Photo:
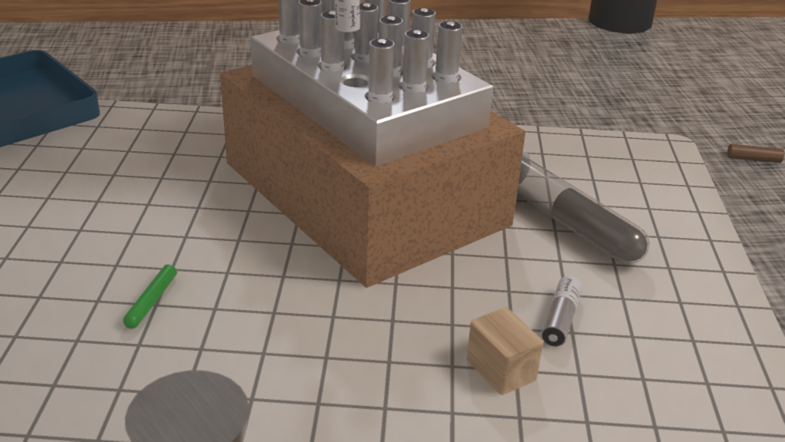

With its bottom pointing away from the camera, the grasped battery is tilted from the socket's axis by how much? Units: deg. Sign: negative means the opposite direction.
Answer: -1

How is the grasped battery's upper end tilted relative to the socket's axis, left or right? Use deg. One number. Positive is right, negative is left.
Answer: -2

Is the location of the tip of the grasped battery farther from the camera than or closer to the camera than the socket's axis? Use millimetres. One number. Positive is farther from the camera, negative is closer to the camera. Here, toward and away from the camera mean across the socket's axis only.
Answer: -2
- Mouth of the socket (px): (355,80)
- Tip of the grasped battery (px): (347,28)
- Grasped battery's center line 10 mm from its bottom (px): (347,11)
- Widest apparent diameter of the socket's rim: 25 px
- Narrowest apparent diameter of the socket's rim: 11 px
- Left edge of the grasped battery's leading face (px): (335,28)
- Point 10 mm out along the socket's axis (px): (355,65)
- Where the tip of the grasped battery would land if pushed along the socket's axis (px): (347,81)
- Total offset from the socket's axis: 5 mm
